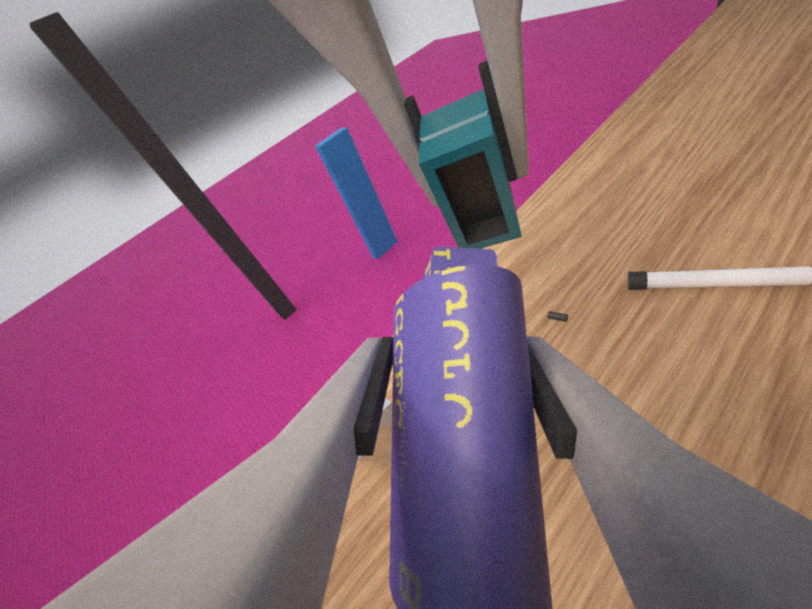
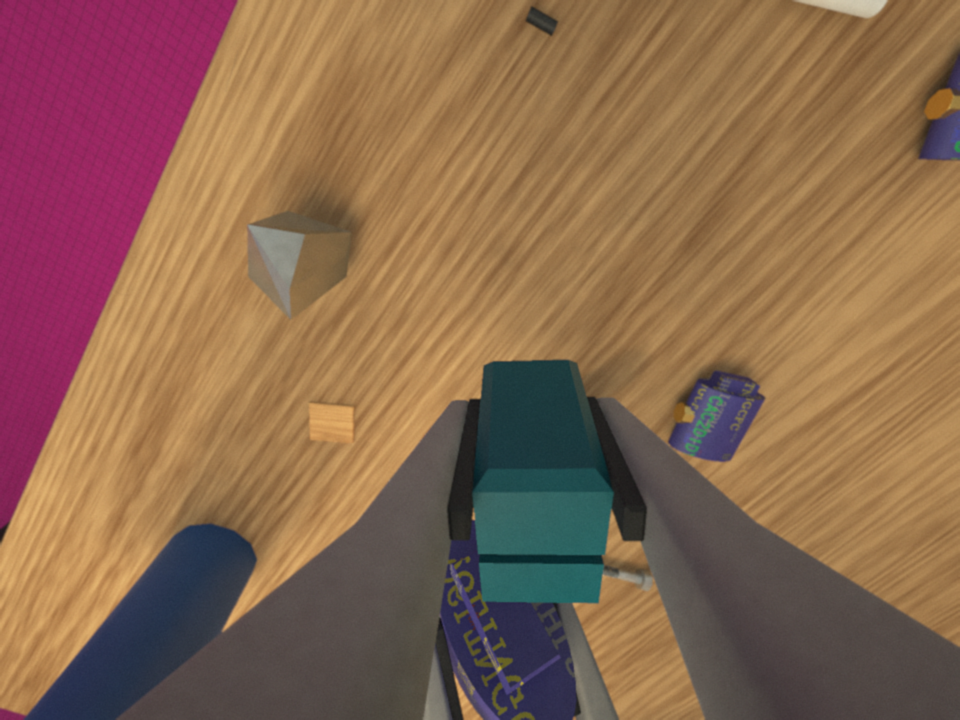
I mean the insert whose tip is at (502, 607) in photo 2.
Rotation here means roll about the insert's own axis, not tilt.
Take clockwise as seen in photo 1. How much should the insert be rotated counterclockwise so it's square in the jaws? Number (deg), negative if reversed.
10

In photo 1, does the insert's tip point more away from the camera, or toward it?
away

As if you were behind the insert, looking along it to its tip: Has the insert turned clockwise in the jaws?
yes

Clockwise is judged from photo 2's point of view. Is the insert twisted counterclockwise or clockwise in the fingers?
counterclockwise
